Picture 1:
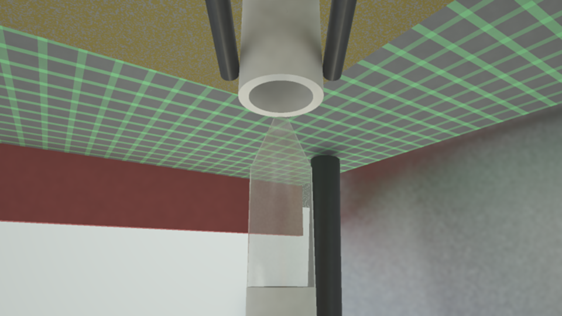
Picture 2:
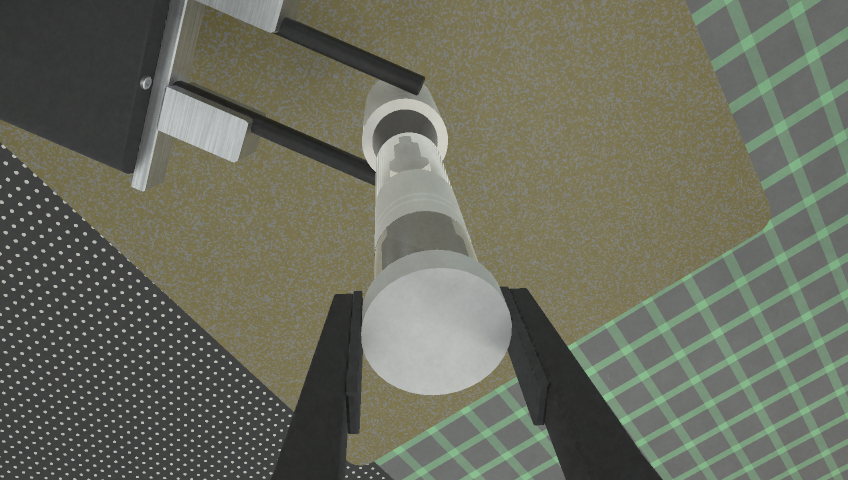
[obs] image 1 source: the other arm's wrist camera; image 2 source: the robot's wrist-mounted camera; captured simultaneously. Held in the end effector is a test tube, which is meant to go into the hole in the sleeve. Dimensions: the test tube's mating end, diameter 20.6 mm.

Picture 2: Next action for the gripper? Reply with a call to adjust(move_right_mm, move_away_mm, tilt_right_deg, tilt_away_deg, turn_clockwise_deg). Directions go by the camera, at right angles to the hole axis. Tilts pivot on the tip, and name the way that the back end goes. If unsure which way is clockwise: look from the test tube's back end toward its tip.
adjust(0.0, 0.0, 0, 0, 0)
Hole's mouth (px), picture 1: (280, 98)
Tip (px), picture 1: (280, 119)
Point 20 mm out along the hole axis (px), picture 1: (280, 149)
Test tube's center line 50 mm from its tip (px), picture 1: (280, 268)
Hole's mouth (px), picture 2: (405, 142)
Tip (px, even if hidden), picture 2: (406, 148)
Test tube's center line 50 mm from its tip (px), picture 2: (414, 200)
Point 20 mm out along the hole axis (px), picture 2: (407, 158)
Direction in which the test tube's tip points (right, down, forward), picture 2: [-0.07, -0.42, 0.91]
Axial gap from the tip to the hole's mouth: 8.5 mm
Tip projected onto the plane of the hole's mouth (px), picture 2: (405, 142)
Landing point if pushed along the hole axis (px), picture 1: (280, 98)
